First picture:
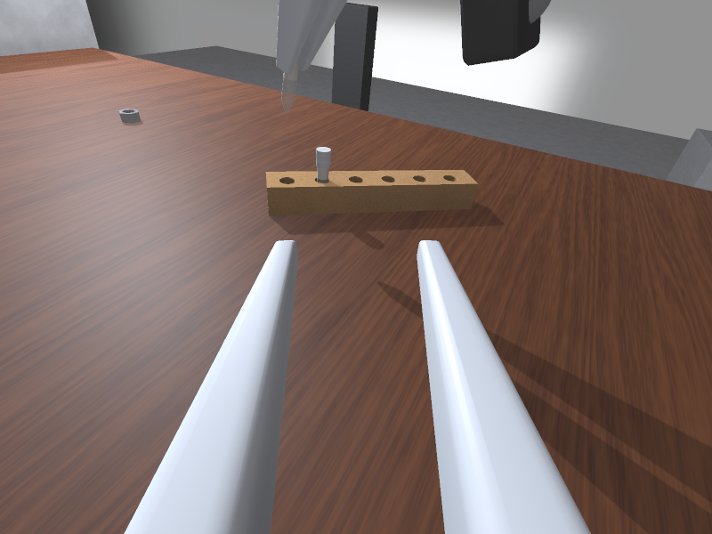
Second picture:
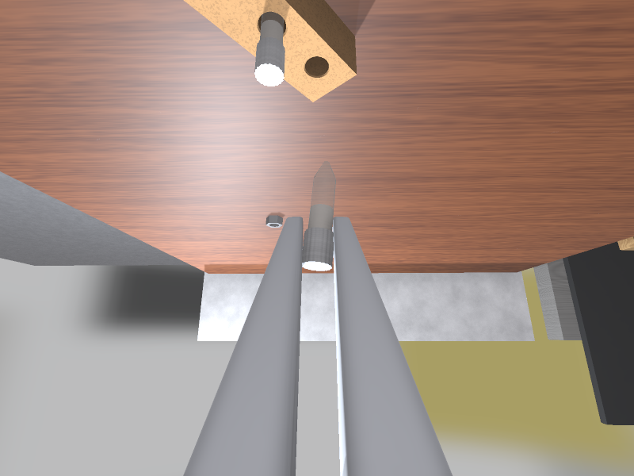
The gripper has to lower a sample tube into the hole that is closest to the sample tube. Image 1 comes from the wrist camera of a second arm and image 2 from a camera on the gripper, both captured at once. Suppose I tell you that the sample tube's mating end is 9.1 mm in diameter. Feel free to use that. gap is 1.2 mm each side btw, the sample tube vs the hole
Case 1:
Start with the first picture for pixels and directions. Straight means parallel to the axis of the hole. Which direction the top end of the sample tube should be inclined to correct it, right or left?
It should be inclined to the left.

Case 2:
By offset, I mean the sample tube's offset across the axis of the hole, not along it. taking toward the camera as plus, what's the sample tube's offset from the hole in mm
+5.6 mm

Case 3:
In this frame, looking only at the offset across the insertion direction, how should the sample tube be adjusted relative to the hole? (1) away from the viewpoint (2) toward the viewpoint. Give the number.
1
